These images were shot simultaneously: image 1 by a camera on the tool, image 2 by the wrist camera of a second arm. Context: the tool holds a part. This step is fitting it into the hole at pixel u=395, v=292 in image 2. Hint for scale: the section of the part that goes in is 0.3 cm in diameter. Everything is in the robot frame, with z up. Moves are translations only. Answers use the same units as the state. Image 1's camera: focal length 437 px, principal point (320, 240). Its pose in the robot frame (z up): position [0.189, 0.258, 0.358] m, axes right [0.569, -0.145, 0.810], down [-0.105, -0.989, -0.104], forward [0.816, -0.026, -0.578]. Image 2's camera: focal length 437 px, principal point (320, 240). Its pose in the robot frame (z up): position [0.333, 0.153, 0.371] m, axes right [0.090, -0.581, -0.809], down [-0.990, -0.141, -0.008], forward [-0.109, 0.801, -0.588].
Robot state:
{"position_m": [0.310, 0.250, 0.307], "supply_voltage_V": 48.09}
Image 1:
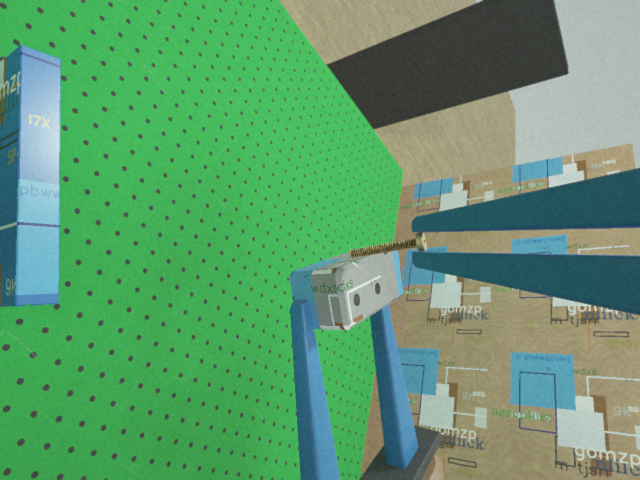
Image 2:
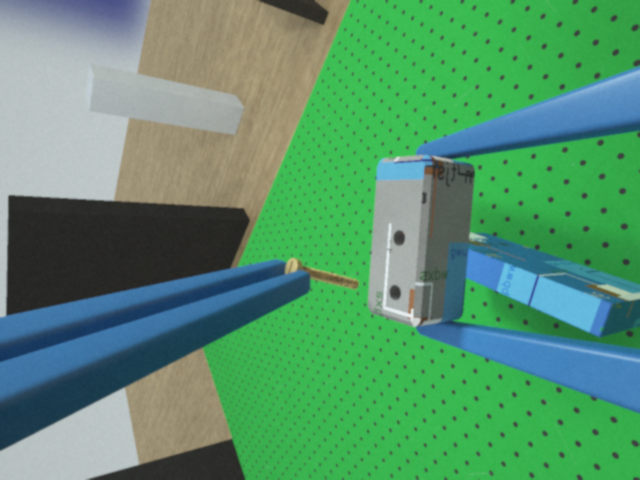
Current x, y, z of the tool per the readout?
[0.310, 0.250, 0.307]

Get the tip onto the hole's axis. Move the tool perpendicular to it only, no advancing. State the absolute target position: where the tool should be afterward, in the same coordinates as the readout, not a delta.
[0.311, 0.235, 0.307]
